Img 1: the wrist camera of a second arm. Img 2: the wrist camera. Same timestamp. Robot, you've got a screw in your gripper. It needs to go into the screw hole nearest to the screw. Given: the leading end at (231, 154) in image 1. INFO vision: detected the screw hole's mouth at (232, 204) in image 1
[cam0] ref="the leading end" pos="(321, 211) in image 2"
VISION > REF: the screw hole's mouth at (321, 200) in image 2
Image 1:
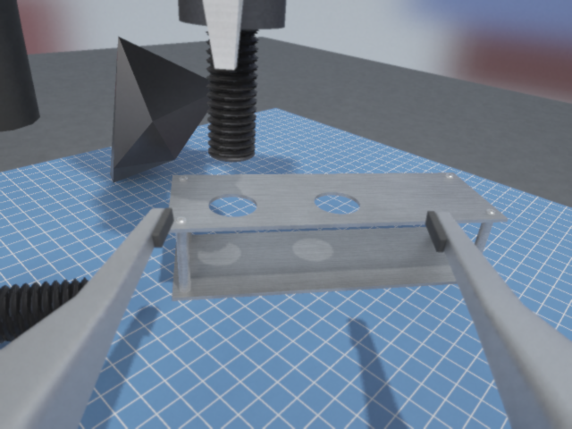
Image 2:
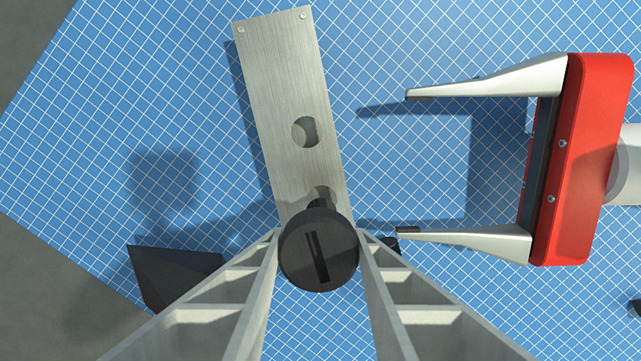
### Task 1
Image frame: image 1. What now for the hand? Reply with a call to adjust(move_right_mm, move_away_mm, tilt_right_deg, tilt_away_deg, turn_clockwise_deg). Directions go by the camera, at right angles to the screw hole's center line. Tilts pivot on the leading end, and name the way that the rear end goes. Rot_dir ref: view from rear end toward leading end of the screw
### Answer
adjust(0.7, -0.6, 0, -2, 0)
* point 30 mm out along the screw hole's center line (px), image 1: (233, 139)
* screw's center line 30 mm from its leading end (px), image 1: (232, 79)
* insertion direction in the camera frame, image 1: [-0.07, 0.86, 0.50]
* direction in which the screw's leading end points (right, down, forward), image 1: [-0.07, 0.88, 0.47]
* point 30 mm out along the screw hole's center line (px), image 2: (322, 213)
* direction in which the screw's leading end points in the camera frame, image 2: [0.02, -0.23, 0.97]
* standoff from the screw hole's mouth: 23.6 mm
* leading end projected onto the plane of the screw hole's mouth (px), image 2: (320, 201)
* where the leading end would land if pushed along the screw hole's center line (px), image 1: (231, 204)
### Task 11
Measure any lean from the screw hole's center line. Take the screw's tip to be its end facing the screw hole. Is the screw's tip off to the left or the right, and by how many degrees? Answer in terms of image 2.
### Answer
The right, 2.0°
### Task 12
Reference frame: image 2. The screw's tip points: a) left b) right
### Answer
b
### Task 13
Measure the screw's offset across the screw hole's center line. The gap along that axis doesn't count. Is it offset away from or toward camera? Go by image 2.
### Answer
Away
